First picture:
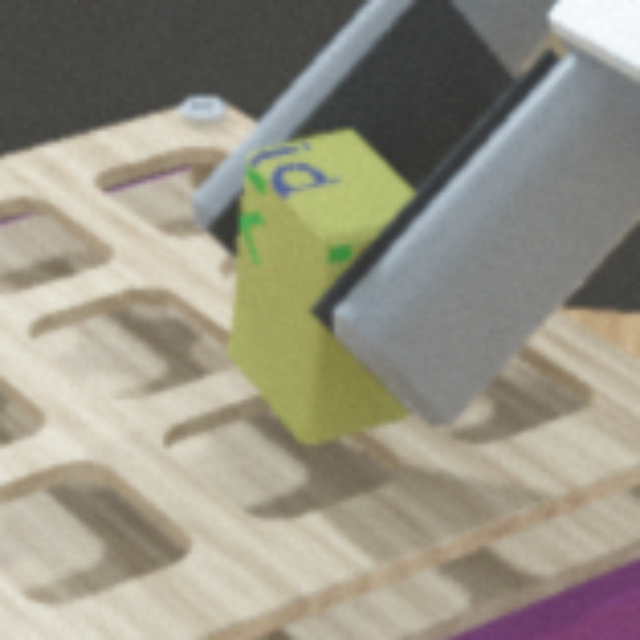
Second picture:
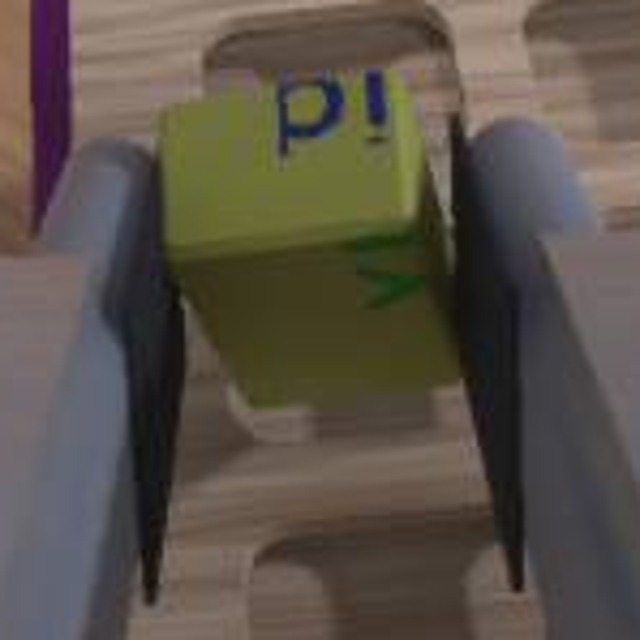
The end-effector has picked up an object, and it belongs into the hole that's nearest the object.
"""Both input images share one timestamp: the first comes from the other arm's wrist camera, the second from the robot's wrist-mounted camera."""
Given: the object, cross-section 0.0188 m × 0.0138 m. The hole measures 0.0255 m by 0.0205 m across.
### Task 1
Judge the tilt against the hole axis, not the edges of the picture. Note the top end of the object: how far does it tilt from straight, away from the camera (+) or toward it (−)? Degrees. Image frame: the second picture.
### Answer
-3°
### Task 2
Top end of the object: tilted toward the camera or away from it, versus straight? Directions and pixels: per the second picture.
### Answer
Toward
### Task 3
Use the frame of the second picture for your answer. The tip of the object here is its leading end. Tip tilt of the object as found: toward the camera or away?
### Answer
As found, the tip is tilted 3° away from the camera.
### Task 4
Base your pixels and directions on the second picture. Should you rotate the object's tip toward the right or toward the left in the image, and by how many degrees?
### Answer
Toward the left, 10°
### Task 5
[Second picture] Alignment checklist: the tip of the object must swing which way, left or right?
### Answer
left
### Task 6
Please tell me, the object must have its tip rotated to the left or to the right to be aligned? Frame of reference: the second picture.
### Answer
To the left.
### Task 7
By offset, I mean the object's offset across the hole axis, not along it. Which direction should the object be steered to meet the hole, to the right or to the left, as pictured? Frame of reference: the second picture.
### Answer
It should be steered to the right.
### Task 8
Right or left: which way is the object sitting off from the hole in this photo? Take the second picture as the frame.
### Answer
left
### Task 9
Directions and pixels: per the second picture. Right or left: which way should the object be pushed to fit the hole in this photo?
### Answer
It should be pushed to the right.
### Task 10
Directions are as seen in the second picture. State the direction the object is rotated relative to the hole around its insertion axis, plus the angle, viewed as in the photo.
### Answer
clockwise, 4°
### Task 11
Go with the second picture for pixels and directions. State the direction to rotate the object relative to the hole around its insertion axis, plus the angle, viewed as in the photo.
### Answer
counterclockwise, 4°
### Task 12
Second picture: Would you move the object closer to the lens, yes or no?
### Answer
No
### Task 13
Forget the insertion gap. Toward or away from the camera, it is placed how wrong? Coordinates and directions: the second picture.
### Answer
Too much toward the camera
